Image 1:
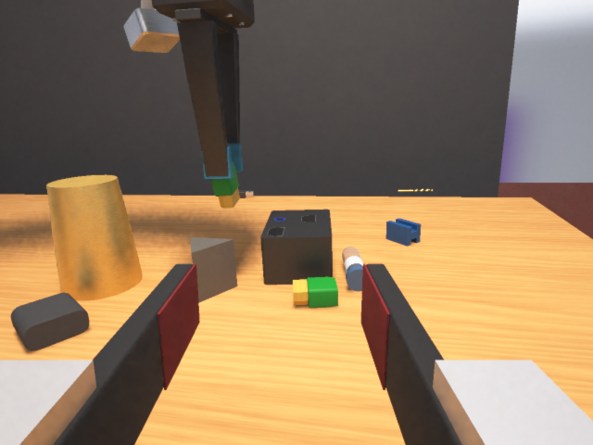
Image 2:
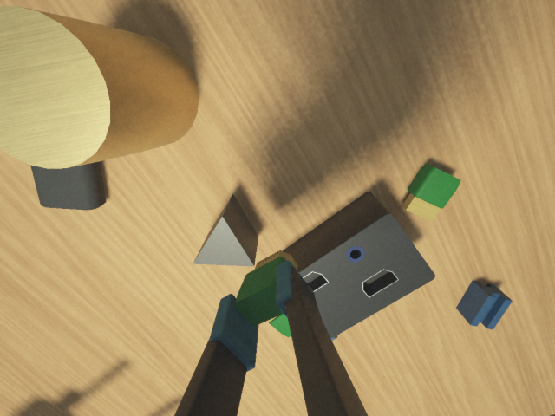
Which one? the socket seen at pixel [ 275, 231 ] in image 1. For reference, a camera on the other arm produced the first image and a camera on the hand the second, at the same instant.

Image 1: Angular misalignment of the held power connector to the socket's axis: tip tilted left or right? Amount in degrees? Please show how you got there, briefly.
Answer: Tip at [230, 203]
20 mm back along its center line: [225, 181]
If it were straight, that would be at [228, 180]
The difference has a component of 2.8 px left
At about 1.21 px/mm, that's 2.8 / 1.21 = 2.3 mm
Its back end leans asin(2.3 / 20) = 7° that way, so its tip points right
=> 7° right

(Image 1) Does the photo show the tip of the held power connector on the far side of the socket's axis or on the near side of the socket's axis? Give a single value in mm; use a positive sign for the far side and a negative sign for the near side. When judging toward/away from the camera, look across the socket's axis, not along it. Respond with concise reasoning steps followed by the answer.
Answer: Image 1: tip at [230, 203], socket at [275, 231]
Image 2: tip at [275, 264], socket at [308, 284]
Let g be the gap along the axis, d the offset away from image 1's camera, and s the offset to the right in image 1
s ≈ -37.2 mm
In image 1 it looks 26.2 mm out along the axis: 0.95 g + 0.31 d + 0.02 s = 26.2
In image 2 it looks -16.3 mm across the axis (right is positive): 0.77 d + 0.63 s = -16.3
Solving: g = 25.3 mm, d = 9.3 mm
=> 9.3

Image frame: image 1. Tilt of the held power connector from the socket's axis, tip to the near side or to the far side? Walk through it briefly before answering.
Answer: If it were straight, the held power connector would be seen about 76° from end-on
It's seen about 72° from end-on
Its back end leans 76 - 72 = 4° to the near side, so its tip points to the far side
=> far side

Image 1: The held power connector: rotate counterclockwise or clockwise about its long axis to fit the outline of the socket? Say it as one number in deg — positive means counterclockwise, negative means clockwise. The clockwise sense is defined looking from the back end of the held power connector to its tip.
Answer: 4
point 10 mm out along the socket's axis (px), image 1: [275, 220]
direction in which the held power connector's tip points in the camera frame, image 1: [0.14, 0.91, 0.39]
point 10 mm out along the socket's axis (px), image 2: [310, 294]
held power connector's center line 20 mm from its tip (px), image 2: [268, 287]
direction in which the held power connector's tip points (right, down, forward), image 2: [0.15, -0.36, 0.92]
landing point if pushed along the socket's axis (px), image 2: [275, 242]
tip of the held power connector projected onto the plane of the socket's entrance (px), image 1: [232, 231]
